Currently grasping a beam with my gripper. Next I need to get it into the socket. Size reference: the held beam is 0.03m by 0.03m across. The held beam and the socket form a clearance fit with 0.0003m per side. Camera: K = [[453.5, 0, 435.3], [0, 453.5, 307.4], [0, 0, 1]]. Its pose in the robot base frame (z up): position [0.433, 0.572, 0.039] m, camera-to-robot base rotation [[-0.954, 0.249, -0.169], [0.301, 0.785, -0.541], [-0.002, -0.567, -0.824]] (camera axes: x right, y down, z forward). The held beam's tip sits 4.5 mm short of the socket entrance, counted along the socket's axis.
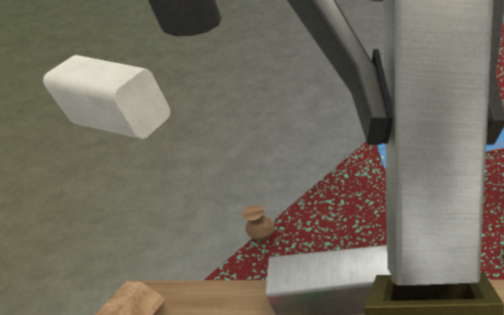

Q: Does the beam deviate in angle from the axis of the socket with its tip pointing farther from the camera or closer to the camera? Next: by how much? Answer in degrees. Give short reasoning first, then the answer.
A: If it were straight, the beam would be seen about 77° from end-on
It's seen about 77° from end-on
Its back end leans 77 - 77 = 0°
Final answer: 0°

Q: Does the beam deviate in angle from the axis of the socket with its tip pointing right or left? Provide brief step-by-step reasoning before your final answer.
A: Tip at (431, 274)
50 mm back along its center line: (433, 131)
If it were straight, that would be at (428, 131)
The difference has a component of 4.3 px right
At about 2.91 px/mm, that's 4.3 / 2.91 = 1.5 mm
Its back end leans asin(1.5 / 50) = 2° that way, so its tip points left
Final answer: Left

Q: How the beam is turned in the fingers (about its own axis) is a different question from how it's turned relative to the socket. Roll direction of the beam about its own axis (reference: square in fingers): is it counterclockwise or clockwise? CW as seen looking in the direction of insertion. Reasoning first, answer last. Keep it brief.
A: Across its tip, its midline runs from (391, 275) to (469, 272)
Square in the fingers, that would run from (392, 276) to (467, 271)
So it's rolled about 7° clockwise
Final answer: Clockwise

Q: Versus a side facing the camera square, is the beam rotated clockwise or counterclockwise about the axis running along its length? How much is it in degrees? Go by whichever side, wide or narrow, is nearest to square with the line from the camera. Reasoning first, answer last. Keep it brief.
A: Across its tip, its midline runs from (391, 275) to (469, 272)
Square to the camera, that would run from (391, 273) to (470, 274)
So it's rolled about 12° counterclockwise
Final answer: Counterclockwise, 12°

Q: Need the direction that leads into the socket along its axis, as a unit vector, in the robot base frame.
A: [0.18, 0.59, -0.79]

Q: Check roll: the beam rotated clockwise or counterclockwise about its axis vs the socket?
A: Counterclockwise

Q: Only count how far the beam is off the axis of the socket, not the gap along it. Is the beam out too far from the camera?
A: Yes

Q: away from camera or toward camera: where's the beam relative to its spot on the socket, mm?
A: away from camera, 2.4 mm

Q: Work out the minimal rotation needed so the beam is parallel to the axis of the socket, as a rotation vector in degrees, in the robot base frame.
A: [0, 1, 1]

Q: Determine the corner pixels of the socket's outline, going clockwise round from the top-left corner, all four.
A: (393, 278), (468, 276), (478, 297), (389, 299)

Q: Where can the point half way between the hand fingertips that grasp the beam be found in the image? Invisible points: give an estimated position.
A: (437, 132)

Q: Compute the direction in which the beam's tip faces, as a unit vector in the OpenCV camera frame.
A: [-0.02, 0.96, 0.30]

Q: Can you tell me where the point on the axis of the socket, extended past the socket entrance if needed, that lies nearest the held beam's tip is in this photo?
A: (432, 275)

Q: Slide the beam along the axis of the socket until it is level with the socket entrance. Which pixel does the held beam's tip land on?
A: (431, 285)
